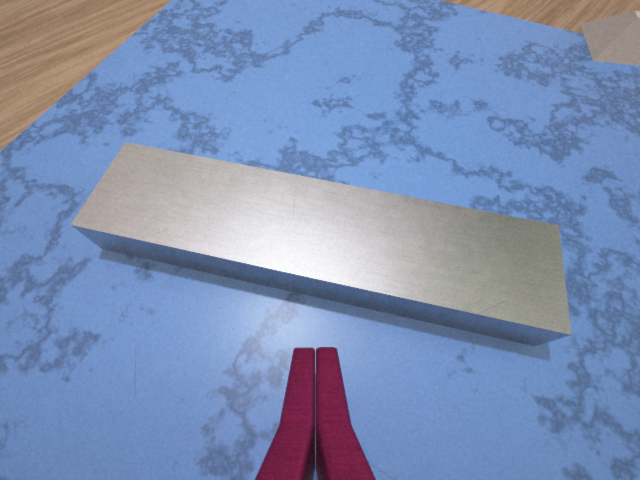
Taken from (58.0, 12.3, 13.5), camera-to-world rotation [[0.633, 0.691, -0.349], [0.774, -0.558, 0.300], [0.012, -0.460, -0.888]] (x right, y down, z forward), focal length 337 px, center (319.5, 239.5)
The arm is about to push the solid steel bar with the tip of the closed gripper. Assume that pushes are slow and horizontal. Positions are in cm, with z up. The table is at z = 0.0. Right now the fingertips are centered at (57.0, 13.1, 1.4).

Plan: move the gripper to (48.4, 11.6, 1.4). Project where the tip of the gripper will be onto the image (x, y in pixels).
(155, 223)

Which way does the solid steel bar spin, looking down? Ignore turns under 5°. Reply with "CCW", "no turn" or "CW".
CW

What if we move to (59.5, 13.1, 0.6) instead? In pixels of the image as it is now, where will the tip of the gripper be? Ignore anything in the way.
(362, 435)

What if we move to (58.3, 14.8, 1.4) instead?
(377, 368)

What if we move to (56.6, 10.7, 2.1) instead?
(244, 411)
